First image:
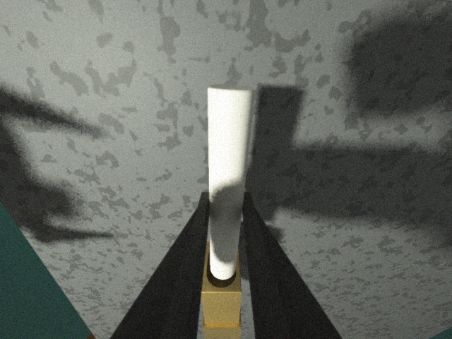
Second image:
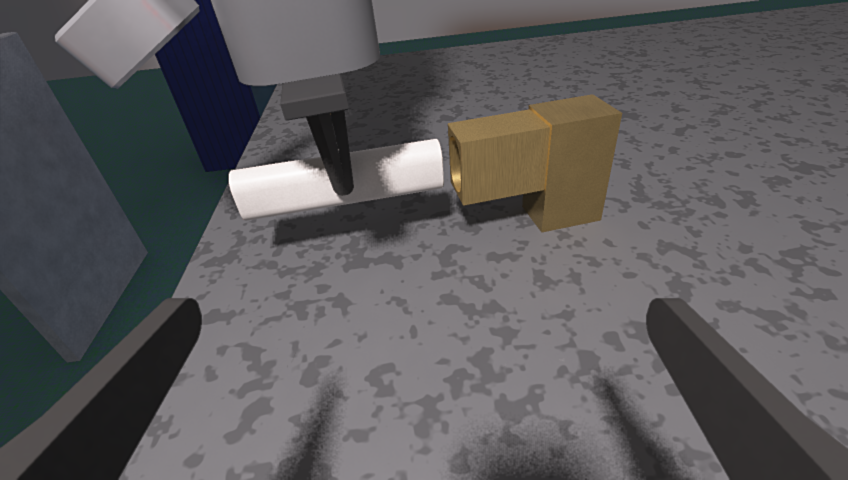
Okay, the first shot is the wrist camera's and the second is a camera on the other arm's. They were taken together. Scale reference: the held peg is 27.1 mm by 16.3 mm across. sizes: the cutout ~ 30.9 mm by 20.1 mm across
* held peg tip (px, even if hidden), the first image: (223, 258)
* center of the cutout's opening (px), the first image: (221, 263)
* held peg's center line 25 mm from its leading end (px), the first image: (224, 233)
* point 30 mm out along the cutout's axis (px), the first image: (221, 234)
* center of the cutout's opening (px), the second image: (455, 164)
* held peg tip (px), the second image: (440, 163)
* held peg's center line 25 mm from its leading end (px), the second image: (393, 171)
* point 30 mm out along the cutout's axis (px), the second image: (399, 174)
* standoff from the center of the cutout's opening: 7.9 mm
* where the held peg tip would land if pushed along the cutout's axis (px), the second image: (454, 161)
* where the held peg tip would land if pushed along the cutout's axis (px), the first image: (223, 265)

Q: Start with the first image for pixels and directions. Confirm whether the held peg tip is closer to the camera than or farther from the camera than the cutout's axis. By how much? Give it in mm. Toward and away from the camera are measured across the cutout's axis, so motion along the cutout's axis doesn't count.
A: 1.4 mm closer

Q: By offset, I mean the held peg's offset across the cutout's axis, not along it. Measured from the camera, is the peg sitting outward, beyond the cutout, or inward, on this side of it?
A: Inward

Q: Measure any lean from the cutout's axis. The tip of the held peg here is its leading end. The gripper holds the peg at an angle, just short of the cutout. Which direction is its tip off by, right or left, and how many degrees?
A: Left, 2 degrees

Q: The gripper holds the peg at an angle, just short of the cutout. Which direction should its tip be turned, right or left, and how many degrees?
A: Right, 2 degrees

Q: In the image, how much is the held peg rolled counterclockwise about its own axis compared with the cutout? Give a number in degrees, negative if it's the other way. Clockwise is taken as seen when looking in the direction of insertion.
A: 0

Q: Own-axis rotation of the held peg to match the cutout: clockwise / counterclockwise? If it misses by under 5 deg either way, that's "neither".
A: neither
